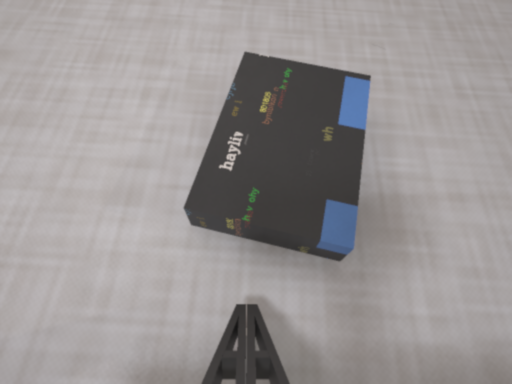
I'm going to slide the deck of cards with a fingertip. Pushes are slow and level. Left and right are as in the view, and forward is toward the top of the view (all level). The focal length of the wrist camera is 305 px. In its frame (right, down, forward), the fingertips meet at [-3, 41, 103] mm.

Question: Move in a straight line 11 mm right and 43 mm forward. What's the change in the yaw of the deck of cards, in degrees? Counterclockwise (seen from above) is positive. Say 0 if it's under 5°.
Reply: 0

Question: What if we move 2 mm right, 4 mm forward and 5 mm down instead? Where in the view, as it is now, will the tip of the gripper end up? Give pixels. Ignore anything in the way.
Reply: [251, 301]
